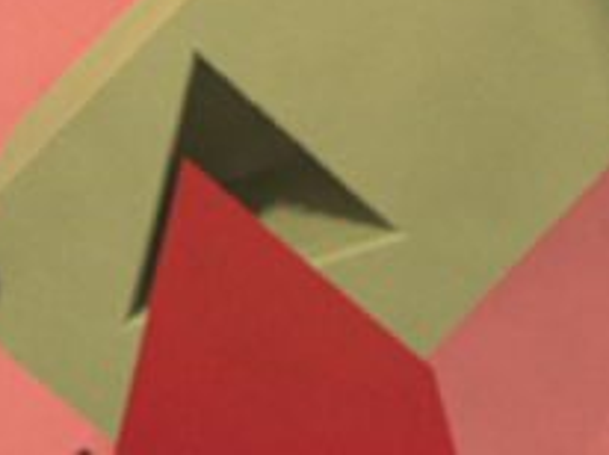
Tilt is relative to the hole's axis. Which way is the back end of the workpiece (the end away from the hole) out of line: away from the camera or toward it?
Toward it
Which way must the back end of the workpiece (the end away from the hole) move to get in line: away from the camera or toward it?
Away from the camera
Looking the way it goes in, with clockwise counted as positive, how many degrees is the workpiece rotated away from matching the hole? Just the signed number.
-3.0
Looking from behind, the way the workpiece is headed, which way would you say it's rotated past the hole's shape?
Counterclockwise.
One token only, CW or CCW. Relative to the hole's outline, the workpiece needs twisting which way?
CW
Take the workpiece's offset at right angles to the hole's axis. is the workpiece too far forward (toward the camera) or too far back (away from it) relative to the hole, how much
too far back, 2.1 mm
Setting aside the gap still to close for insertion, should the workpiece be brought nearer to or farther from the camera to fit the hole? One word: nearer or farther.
nearer
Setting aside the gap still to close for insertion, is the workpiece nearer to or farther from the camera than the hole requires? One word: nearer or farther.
farther
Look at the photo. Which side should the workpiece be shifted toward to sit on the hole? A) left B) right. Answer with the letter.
A
